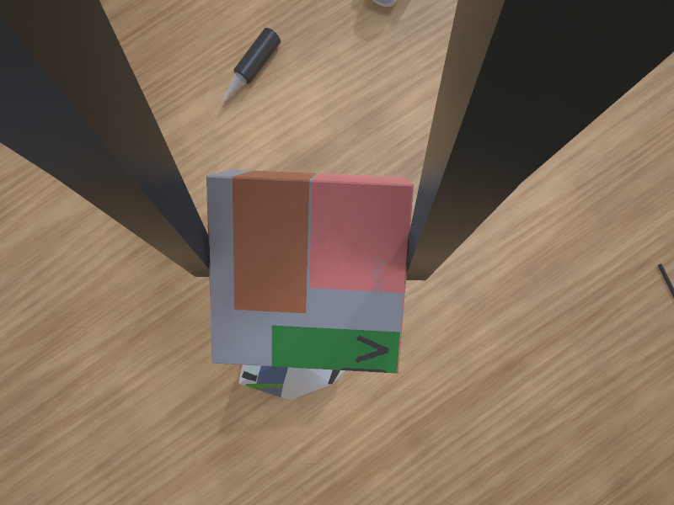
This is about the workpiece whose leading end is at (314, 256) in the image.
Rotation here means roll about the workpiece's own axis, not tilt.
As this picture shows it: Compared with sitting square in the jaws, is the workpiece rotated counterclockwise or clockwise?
Clockwise

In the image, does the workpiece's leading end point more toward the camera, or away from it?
Away

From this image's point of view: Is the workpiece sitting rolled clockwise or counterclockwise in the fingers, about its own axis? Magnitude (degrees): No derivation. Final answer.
2 deg clockwise
